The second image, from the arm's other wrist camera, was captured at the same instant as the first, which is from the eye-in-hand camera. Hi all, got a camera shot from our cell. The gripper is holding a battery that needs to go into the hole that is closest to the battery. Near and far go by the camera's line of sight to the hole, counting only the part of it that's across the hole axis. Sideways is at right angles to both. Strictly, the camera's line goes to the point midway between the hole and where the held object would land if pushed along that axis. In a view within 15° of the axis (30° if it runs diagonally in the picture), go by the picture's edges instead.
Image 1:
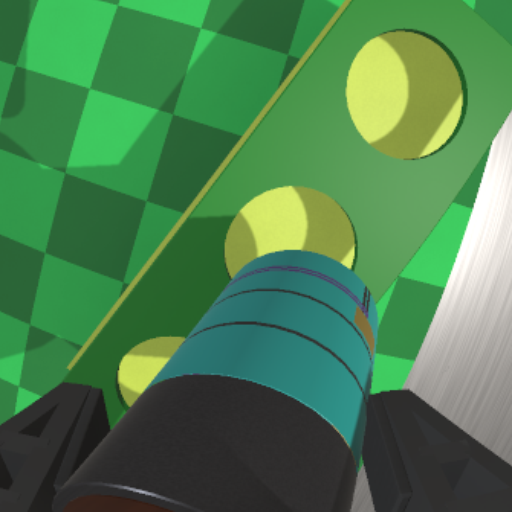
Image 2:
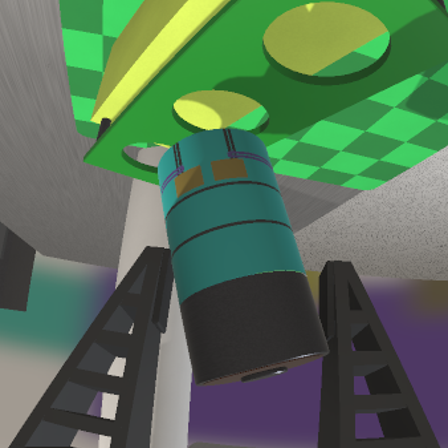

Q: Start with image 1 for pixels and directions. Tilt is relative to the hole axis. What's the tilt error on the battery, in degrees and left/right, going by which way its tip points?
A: 20° right

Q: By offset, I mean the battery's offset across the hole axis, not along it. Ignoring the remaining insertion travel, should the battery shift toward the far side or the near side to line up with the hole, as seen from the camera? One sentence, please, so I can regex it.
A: It should shift toward the near side.

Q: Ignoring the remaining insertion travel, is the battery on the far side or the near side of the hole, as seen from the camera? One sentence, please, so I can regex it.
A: It is on the far side.

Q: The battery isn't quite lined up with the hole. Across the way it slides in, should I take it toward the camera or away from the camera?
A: toward

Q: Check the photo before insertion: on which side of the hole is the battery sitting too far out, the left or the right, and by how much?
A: The left, 4 mm

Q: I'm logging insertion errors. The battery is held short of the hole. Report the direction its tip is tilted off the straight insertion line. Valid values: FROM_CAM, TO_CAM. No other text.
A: TO_CAM

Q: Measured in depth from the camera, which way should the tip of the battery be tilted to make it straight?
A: Away from the camera
